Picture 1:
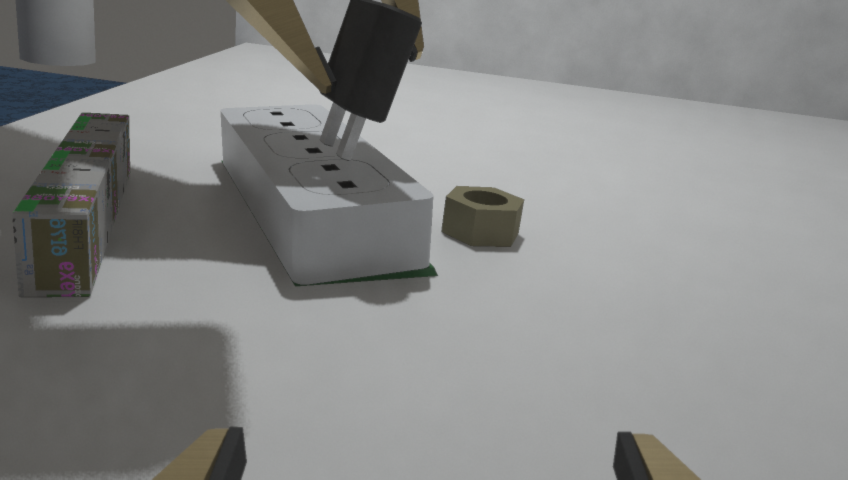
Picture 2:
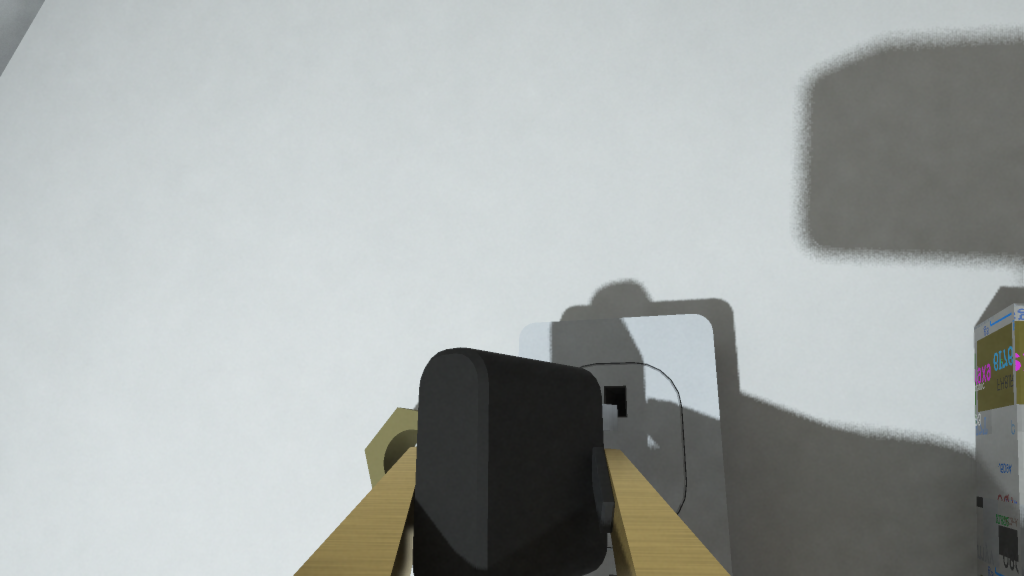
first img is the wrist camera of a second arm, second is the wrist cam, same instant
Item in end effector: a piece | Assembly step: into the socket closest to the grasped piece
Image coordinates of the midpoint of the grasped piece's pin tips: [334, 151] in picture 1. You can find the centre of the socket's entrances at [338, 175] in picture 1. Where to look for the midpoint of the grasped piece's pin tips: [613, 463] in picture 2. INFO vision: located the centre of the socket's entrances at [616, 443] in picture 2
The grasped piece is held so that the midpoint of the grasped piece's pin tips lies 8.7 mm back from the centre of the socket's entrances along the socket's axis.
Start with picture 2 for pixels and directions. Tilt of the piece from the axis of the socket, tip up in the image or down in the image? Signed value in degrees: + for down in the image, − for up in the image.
-1
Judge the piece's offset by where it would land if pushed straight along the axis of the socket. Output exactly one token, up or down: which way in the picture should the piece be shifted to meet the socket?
up
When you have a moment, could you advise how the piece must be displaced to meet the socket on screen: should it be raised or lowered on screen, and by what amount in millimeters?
Raised, 5 mm
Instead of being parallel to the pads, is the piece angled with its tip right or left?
right
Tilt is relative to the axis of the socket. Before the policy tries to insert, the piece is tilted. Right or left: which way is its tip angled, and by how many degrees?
Right, 21 degrees
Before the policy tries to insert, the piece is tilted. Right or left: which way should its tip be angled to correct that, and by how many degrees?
Left, 21 degrees
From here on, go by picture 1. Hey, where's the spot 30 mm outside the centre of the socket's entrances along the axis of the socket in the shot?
[339, 100]
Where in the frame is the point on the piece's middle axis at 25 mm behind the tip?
[355, 90]
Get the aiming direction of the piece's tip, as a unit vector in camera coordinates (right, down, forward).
[-0.36, 0.91, 0.19]
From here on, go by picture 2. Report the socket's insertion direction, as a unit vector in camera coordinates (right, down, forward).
[0.31, 0.26, 0.91]
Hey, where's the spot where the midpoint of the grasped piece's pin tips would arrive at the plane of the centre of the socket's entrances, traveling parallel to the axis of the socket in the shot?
[618, 463]
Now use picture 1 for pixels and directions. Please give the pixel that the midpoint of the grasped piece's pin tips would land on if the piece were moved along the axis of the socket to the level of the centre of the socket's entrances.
[333, 172]
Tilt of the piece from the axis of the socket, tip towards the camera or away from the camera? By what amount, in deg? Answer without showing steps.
8° towards
